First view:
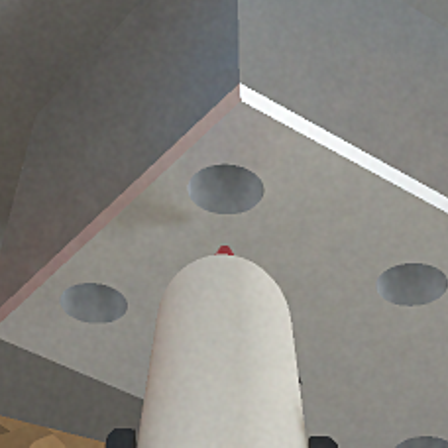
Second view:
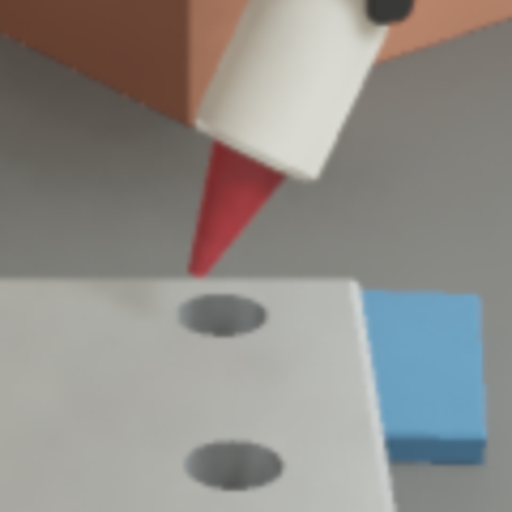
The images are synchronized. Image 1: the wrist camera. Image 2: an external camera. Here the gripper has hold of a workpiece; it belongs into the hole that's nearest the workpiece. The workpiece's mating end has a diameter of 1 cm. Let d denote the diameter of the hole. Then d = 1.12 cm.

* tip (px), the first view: [224, 252]
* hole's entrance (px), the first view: [225, 189]
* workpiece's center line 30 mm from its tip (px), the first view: [222, 409]
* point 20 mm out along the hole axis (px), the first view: [225, 346]
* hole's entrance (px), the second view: [221, 315]
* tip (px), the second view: [194, 276]
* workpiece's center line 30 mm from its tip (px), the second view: [304, 45]
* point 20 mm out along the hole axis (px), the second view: [223, 162]
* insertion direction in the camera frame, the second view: [-0.03, 0.82, 0.58]
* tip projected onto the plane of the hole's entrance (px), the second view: [194, 324]
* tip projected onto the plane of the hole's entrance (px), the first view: [224, 208]
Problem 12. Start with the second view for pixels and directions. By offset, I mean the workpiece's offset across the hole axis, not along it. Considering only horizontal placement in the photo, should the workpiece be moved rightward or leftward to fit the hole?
It should be moved rightward.
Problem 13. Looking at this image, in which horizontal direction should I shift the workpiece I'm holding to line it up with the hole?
To the right.
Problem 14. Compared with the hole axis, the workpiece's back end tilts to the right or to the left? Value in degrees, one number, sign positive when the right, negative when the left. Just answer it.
25
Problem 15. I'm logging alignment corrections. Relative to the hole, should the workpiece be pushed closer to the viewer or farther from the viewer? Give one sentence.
It should be pushed farther from the viewer.
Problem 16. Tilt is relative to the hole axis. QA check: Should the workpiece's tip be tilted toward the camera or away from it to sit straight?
The tip should be tilted 22° away from the camera.
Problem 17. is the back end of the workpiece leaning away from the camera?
yes
